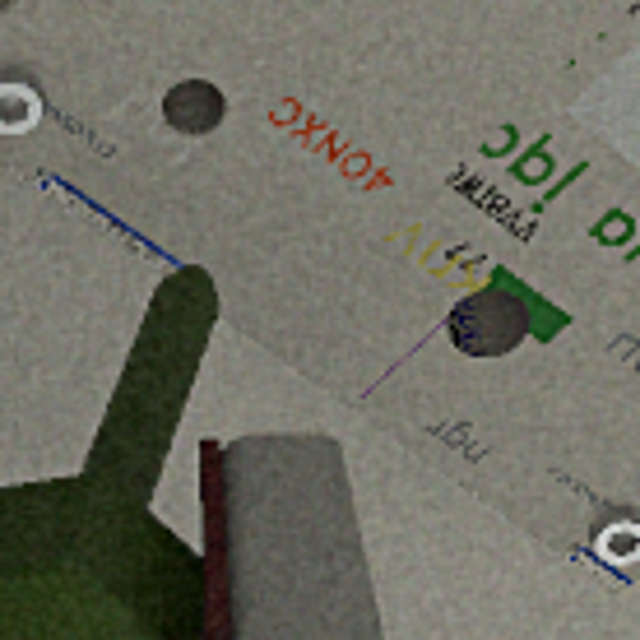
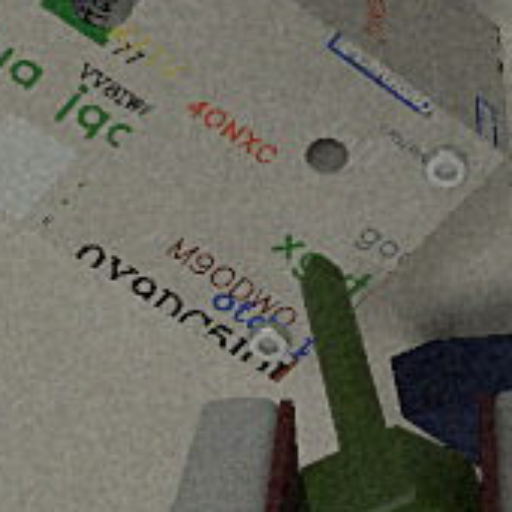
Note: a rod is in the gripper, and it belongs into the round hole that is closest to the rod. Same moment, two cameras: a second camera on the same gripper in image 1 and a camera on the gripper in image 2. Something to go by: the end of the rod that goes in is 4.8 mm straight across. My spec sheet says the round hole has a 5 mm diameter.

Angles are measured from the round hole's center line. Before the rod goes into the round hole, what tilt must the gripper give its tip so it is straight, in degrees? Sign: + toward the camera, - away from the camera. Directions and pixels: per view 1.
+3°
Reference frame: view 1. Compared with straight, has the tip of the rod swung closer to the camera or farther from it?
farther
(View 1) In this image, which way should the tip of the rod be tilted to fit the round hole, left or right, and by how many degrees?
Left, 13 degrees
